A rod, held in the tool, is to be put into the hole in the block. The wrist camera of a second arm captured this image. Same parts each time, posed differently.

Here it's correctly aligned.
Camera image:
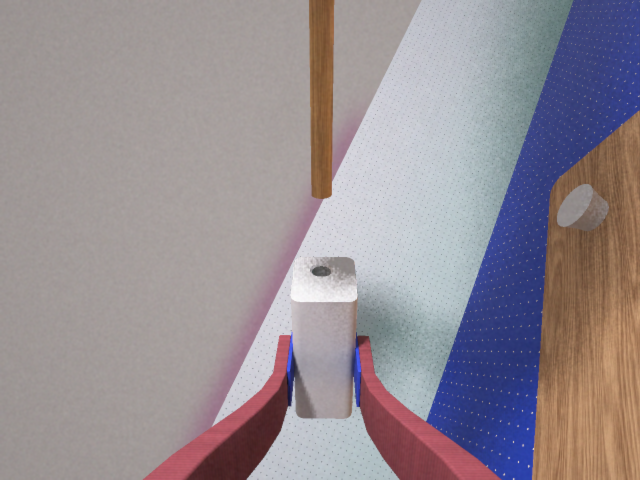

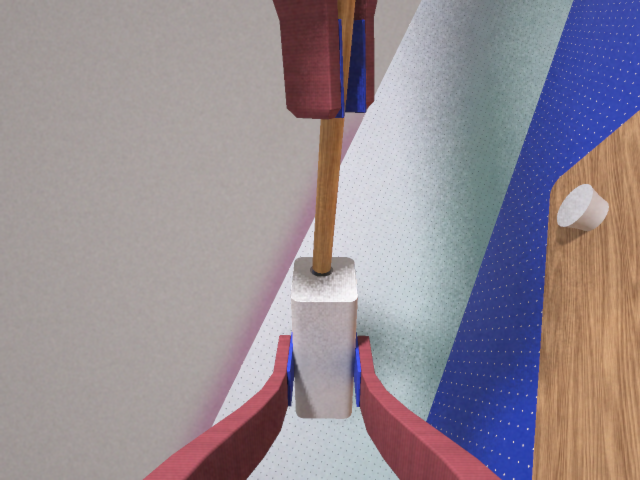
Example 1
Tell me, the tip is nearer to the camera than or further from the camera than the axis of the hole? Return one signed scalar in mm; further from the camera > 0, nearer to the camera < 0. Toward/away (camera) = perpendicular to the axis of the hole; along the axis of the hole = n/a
0.0
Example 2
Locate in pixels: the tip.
(321, 266)
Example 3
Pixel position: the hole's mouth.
(321, 269)

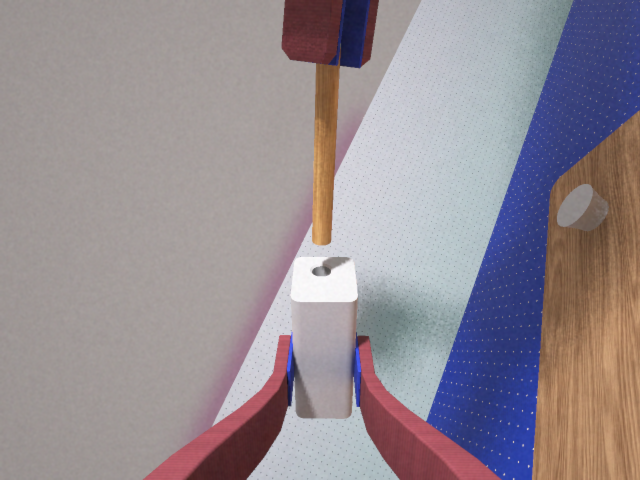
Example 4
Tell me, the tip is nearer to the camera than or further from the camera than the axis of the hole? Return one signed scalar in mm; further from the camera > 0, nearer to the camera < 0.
0.0
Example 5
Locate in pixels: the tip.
(321, 240)
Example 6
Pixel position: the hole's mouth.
(321, 269)

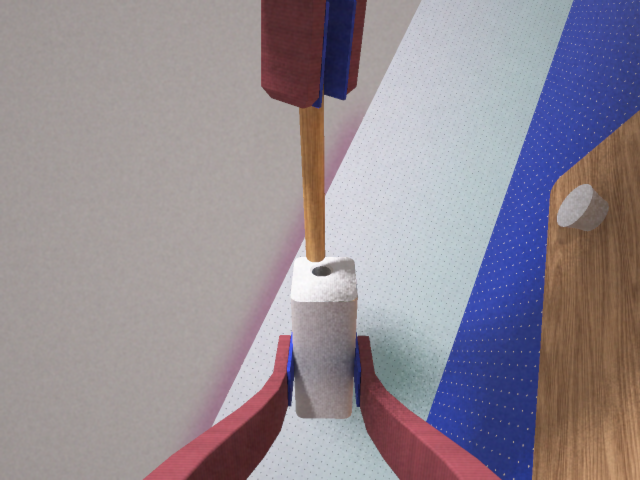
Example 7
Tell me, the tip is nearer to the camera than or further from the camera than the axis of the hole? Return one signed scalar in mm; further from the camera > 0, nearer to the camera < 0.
-1.9
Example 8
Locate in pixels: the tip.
(315, 255)
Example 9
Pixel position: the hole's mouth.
(321, 269)

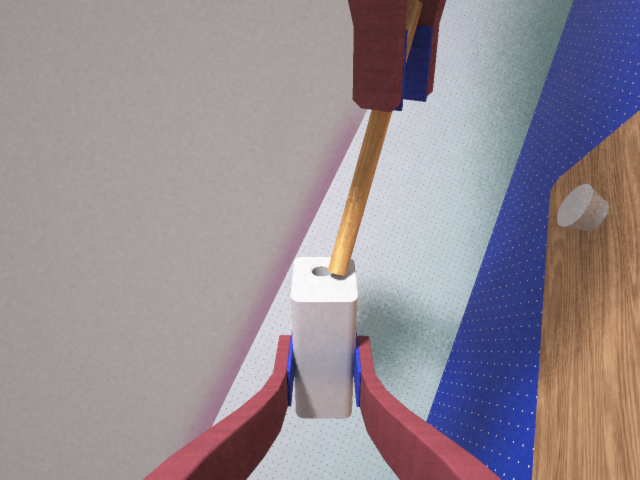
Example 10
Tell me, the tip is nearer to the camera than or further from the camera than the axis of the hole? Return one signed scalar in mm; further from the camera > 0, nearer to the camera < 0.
-3.1
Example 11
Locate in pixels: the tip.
(336, 271)
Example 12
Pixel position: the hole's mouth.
(321, 269)

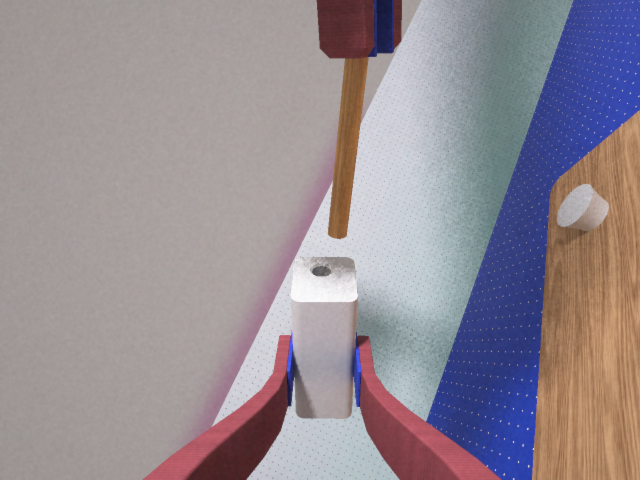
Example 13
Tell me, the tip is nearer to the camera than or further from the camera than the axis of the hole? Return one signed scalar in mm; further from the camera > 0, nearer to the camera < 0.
0.7
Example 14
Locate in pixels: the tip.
(337, 234)
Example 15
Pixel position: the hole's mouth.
(321, 269)

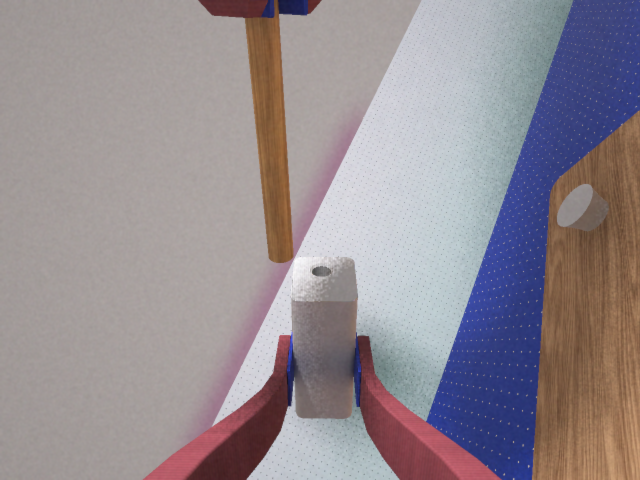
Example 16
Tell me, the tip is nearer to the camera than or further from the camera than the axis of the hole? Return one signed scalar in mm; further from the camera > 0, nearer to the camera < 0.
-24.3
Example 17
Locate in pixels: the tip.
(281, 255)
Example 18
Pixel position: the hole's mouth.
(321, 269)

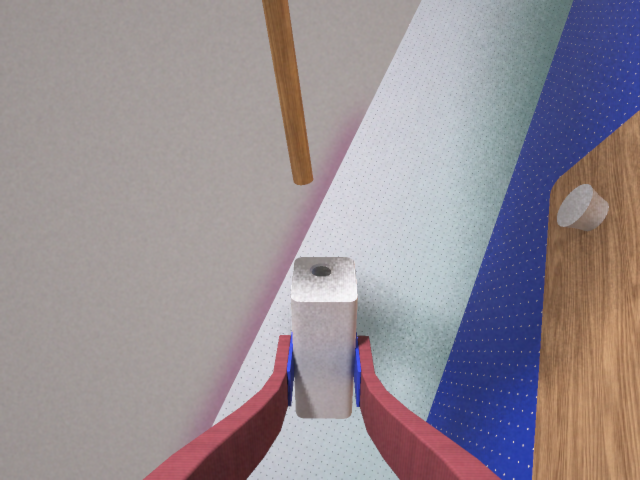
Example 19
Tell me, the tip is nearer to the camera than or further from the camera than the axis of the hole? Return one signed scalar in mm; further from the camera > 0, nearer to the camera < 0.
3.5
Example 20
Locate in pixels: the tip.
(303, 180)
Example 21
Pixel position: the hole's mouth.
(321, 269)
